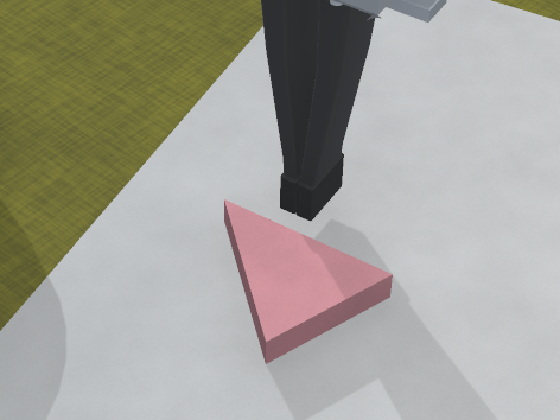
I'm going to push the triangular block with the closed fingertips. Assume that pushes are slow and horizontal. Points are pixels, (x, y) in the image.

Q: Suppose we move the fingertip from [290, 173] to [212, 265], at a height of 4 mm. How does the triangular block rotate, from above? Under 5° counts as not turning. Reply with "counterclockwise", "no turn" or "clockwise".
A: counterclockwise
